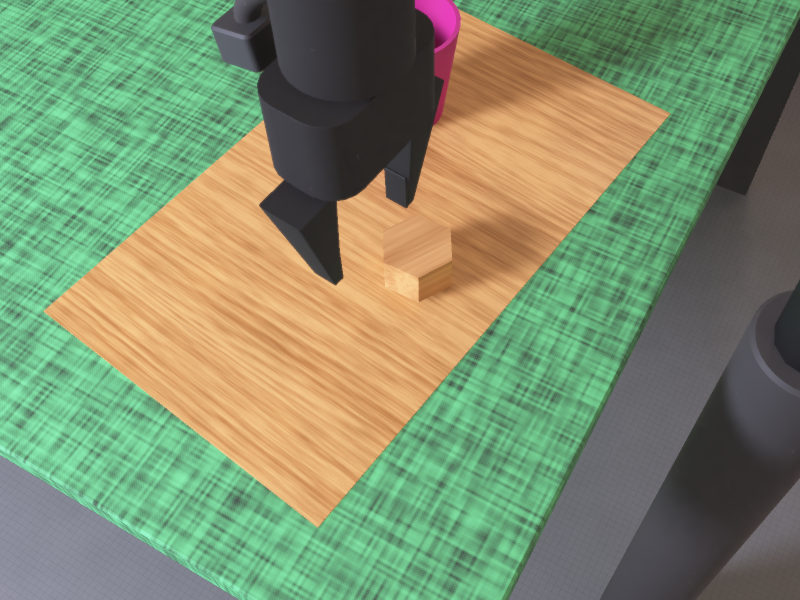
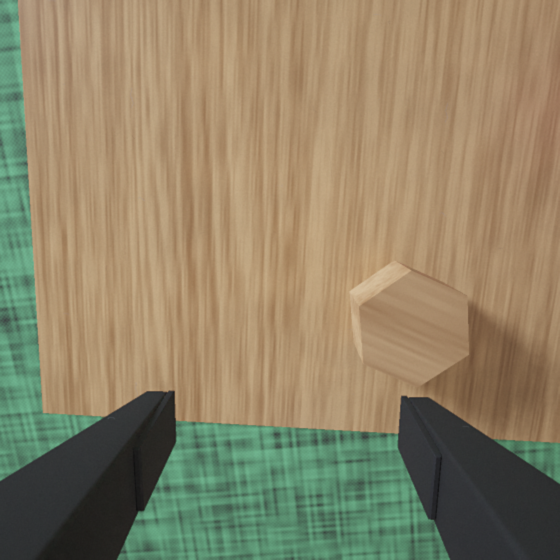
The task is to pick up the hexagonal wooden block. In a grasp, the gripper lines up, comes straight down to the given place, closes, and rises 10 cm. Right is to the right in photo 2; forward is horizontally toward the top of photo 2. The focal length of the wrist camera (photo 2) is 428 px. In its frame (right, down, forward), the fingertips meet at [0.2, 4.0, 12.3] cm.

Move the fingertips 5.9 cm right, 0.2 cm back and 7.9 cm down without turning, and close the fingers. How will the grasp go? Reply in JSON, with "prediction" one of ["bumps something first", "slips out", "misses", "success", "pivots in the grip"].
{"prediction": "success"}
